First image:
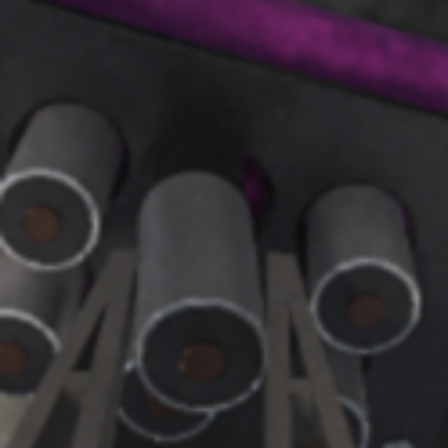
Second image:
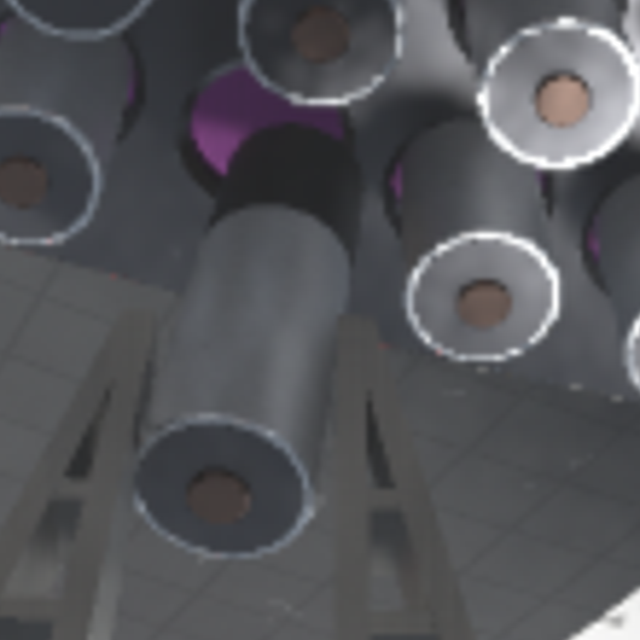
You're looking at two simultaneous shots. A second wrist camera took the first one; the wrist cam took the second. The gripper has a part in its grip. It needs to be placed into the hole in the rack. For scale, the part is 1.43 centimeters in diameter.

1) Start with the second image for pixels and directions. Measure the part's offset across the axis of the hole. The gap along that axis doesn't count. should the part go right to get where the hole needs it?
no
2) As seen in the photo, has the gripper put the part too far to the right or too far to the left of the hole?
It has put it too far to the right.
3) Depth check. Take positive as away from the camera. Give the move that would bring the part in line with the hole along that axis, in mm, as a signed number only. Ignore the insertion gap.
-4.6
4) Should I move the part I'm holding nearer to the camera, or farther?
I should move it nearer.
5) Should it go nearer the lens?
Yes
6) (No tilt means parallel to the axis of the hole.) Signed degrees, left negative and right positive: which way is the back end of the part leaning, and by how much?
-5°
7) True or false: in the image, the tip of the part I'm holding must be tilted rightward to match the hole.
False
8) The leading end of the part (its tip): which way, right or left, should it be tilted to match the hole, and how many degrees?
Left, 5°
